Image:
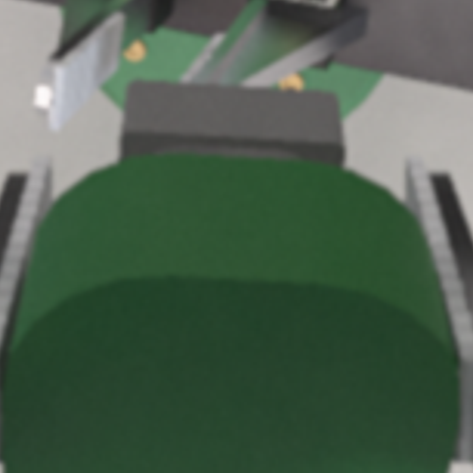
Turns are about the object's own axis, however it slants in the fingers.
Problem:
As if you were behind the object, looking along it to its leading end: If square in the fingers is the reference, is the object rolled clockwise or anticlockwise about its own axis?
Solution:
clockwise
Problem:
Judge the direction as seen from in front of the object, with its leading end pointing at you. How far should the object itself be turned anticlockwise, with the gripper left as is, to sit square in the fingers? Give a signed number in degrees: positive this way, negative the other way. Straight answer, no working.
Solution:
-4
